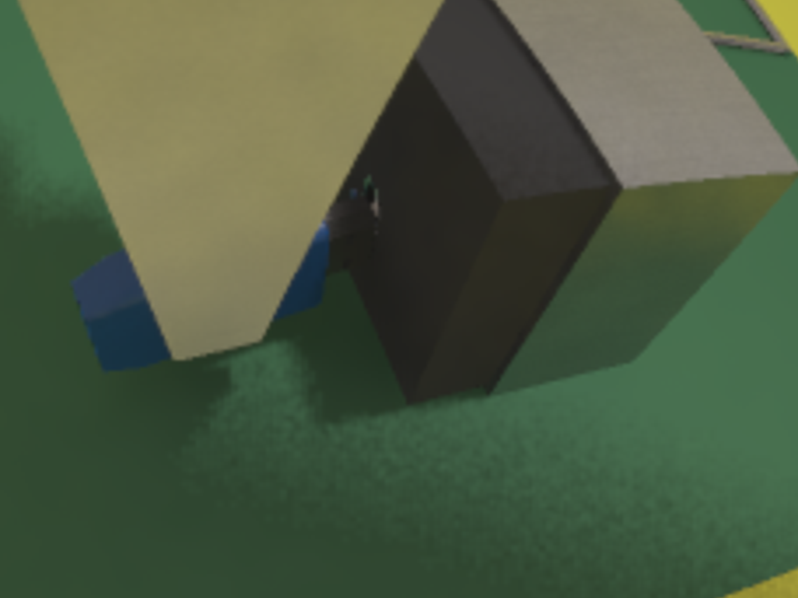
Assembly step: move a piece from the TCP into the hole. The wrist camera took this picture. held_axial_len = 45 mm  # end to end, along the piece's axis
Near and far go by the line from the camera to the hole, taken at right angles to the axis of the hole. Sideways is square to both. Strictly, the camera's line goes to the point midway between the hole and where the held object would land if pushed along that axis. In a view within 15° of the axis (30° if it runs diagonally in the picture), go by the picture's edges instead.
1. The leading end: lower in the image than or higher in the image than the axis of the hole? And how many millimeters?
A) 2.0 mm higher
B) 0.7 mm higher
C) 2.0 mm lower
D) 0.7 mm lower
C
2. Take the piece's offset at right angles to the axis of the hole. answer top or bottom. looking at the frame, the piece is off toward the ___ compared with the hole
bottom
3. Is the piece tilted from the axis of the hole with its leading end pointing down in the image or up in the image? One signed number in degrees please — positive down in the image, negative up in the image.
-4
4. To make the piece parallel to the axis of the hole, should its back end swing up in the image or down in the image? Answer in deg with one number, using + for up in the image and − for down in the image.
4
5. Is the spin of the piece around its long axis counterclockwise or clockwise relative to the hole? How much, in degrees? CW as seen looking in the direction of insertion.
counterclockwise, 2°
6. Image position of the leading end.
(367, 233)
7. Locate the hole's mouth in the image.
(367, 220)
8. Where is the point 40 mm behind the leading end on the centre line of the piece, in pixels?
(117, 317)
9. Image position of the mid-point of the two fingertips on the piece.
(200, 304)
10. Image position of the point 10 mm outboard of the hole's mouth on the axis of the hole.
(305, 233)
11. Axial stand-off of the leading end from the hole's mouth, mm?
0.4 mm
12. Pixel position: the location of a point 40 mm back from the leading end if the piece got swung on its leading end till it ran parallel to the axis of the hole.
(110, 298)
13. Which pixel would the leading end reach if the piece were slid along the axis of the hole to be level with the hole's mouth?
(369, 232)
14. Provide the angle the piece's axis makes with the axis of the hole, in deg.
4°
